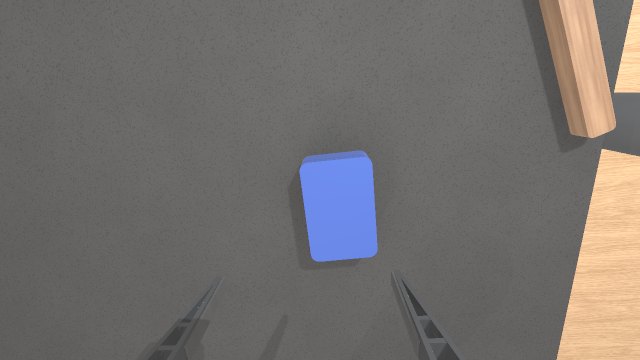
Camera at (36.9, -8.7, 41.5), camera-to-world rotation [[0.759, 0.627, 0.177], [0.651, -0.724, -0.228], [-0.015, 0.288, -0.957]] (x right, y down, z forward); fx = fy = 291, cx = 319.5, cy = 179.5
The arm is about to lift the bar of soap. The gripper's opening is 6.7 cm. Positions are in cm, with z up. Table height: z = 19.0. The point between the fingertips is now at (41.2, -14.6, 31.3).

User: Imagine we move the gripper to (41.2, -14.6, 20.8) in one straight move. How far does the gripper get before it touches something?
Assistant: About 10.0 cm

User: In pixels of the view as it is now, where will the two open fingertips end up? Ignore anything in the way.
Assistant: (271, 195) and (360, 191)

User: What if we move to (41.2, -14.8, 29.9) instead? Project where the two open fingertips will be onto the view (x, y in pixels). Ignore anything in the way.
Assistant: (233, 266) and (380, 261)

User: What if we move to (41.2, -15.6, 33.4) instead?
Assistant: (189, 338) and (383, 333)

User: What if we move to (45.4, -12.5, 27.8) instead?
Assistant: (334, 261) and (461, 256)

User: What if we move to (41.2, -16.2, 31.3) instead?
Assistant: (204, 306) and (364, 301)

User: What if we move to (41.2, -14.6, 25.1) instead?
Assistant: (258, 219) and (368, 214)

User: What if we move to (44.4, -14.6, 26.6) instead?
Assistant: (296, 262) and (412, 258)

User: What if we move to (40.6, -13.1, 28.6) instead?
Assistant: (252, 220) and (391, 215)

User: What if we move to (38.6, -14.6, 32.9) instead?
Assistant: (149, 267) and (345, 260)
